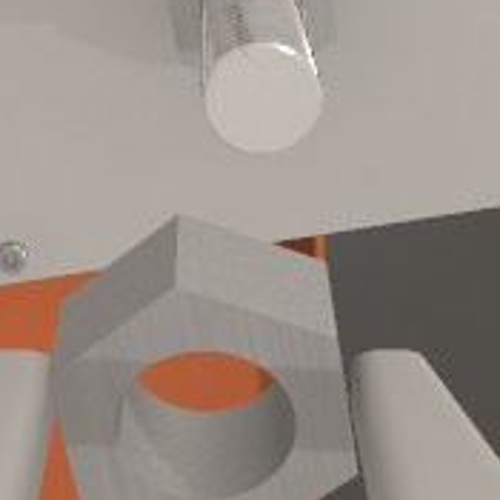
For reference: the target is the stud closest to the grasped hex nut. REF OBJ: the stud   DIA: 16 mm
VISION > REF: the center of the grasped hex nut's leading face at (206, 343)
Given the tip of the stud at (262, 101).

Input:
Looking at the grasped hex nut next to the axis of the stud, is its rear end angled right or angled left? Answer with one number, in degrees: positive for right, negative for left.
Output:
-1

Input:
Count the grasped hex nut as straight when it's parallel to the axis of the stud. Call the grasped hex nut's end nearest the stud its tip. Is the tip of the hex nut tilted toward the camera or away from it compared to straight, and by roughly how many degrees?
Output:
Toward the camera, 3°

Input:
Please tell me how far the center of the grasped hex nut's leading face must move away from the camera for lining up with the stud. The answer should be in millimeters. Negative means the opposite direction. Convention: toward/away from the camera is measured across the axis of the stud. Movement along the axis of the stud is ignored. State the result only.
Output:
-8.0

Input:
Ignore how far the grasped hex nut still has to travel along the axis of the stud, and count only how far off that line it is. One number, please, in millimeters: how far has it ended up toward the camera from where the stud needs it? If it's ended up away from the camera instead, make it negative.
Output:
-8.0 mm
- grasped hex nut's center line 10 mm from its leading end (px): (205, 403)
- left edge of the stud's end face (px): (205, 104)
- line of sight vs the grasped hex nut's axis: 33°
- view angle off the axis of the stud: 20°
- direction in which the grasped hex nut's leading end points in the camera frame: [0.01, -0.44, 0.90]
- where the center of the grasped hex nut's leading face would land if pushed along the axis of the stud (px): (205, 162)
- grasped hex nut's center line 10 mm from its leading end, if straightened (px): (206, 398)
